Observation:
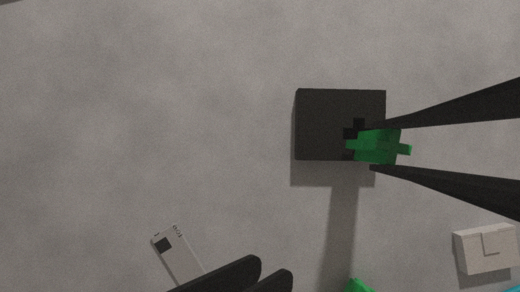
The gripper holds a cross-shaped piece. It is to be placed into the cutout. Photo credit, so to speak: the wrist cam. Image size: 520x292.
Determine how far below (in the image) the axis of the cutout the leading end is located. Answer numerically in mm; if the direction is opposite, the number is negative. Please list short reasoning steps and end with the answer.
Leading end at (359, 146), cutout at (358, 133)
Gap along the axis ≈ 5.6 mm
Pushed straight in, it lands at (356, 146)
Its miss has a component of 12.7 px down in the image
Scale that way ≈ 1.46 px/mm
Offset = 12.7 / 1.46 = 8.7 mm
So: 8.7

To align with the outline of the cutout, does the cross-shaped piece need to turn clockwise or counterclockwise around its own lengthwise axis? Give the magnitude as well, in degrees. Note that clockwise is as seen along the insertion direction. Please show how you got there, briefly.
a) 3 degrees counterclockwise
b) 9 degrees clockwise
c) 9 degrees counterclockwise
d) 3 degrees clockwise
Across its leading end, its midline runs from (357, 159) to (362, 133)
Matched to the cutout, that would run from (359, 159) to (359, 133)
So it's rolled about 9° clockwise
So: c

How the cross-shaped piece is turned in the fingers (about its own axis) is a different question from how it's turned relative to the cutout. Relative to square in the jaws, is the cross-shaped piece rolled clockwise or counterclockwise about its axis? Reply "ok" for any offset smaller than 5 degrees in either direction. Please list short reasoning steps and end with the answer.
Across its leading end, its midline runs from (357, 159) to (362, 133)
Square in the fingers, that would run from (359, 159) to (359, 133)
So it's rolled about 9° clockwise
So: clockwise

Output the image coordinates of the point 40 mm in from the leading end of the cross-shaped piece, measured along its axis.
(388, 146)

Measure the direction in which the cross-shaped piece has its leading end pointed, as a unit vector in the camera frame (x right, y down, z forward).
[-0.03, 0.00, 1.00]

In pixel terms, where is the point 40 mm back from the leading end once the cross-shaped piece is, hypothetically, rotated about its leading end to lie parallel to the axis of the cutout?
(388, 146)
